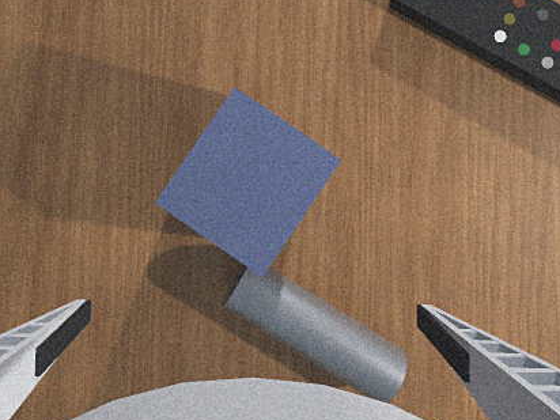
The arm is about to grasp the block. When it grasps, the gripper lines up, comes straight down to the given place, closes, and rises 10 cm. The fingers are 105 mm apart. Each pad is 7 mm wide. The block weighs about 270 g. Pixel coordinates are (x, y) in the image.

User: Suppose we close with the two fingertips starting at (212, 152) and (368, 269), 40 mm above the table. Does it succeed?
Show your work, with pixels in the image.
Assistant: Way in: a finger hits the block at (201, 157).
Answer: No
